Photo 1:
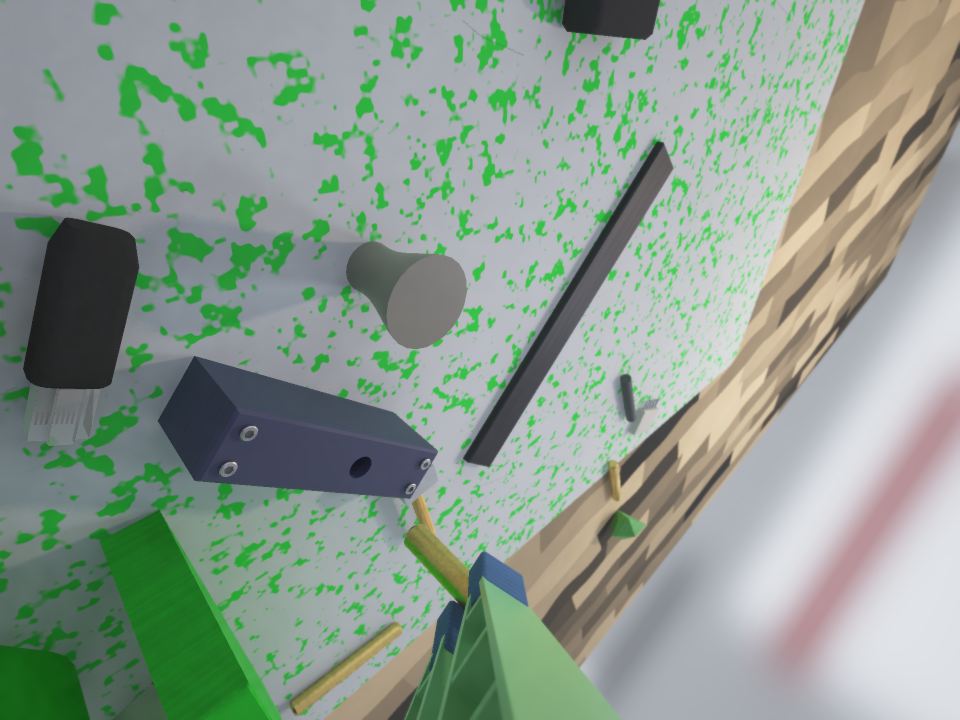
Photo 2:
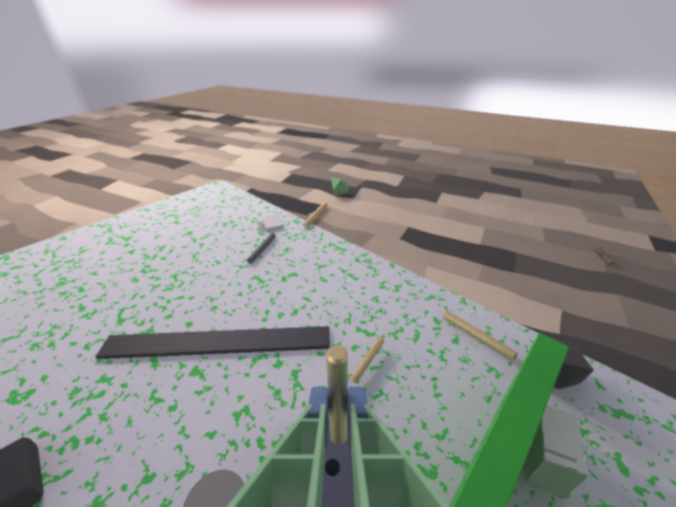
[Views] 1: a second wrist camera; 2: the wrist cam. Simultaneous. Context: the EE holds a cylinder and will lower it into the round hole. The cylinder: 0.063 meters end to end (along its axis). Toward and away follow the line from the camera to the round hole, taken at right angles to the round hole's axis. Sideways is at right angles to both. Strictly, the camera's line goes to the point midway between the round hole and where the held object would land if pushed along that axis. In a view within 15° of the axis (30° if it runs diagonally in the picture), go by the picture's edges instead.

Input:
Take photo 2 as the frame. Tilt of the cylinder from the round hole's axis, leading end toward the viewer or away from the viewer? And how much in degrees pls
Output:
0.1° toward

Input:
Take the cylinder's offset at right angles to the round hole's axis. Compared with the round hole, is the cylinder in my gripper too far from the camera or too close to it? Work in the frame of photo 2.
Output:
It's too far from the camera.

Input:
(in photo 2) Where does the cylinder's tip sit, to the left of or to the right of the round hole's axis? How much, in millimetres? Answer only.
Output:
3.1 mm right

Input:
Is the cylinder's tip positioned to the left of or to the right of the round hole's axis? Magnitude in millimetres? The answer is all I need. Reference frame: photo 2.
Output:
3.1 mm right
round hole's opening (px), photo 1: [360, 467]
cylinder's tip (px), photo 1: [412, 532]
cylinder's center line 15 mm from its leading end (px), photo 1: [445, 567]
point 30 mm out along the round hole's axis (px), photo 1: [417, 526]
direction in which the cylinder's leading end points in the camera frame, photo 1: [-0.68, -0.44, 0.59]
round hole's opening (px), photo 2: [332, 467]
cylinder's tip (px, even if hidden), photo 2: [338, 437]
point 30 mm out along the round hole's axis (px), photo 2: [331, 440]
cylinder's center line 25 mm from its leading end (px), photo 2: [338, 409]
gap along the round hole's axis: 28.8 mm
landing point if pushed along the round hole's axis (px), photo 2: [338, 463]
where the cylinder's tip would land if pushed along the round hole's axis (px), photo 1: [359, 476]
